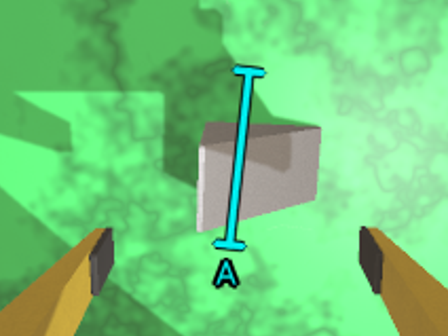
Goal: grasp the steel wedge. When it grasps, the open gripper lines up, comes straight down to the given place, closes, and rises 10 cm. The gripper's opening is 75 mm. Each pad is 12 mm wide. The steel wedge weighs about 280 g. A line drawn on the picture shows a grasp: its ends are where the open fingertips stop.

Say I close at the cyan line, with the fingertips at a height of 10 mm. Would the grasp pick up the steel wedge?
Yes
